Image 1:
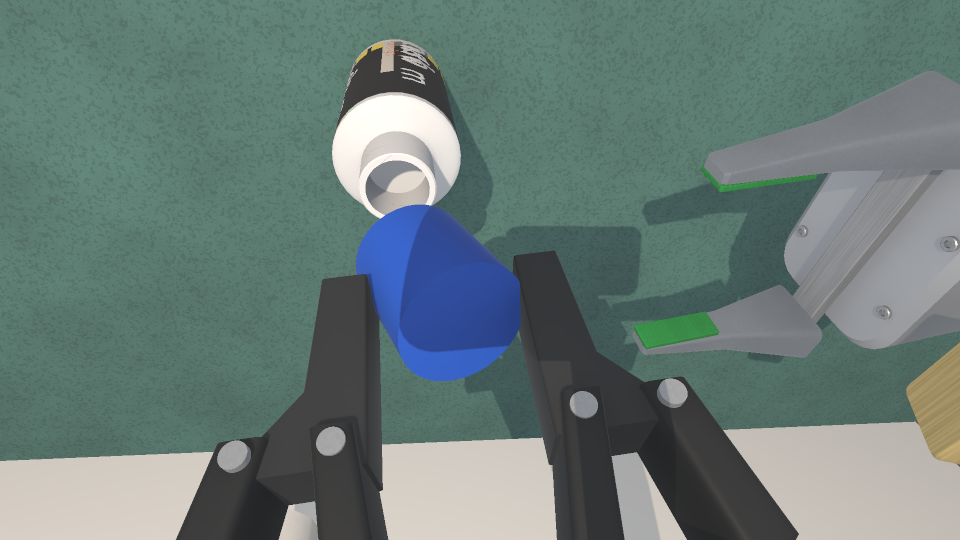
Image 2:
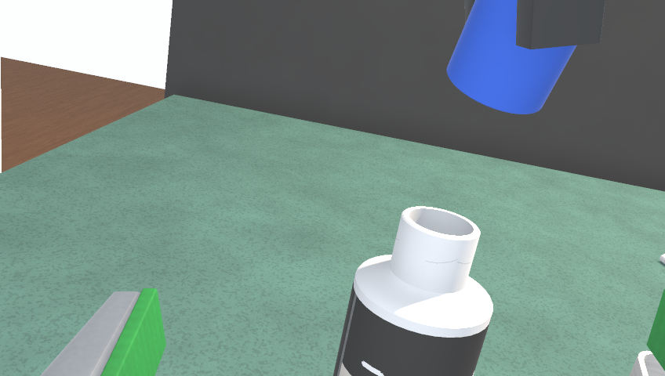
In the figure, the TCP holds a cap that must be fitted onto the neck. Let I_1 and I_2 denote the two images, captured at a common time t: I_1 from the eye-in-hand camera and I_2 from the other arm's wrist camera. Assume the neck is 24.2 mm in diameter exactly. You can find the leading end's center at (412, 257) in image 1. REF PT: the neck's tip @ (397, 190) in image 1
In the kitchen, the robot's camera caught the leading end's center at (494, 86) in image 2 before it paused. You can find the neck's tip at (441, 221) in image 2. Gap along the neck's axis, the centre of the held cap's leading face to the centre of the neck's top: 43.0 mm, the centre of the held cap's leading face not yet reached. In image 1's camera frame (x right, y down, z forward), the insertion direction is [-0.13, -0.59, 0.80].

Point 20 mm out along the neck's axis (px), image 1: (397, 223)
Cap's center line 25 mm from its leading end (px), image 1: (455, 312)
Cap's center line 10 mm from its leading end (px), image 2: (510, 53)
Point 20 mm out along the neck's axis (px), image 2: (457, 159)
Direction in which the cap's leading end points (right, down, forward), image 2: [-0.25, 0.75, 0.61]
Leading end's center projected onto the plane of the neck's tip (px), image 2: (455, 228)
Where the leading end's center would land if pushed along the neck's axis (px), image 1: (408, 178)
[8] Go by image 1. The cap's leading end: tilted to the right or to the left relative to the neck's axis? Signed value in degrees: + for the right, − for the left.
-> -19
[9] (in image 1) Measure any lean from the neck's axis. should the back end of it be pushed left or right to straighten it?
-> left
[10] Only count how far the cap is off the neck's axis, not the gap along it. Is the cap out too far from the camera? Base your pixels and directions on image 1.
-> No
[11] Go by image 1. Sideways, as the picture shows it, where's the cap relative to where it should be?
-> Too far right
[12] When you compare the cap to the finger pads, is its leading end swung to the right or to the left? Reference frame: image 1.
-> Left
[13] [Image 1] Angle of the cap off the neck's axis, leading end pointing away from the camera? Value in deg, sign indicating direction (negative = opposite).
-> +6
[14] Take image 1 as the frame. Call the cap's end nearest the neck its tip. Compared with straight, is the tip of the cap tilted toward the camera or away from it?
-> The tip is tilted 6° away from the camera.
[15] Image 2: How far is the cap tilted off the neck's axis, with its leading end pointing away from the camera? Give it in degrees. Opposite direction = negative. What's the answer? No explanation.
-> +17
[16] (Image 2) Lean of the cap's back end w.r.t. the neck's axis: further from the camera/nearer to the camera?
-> Nearer
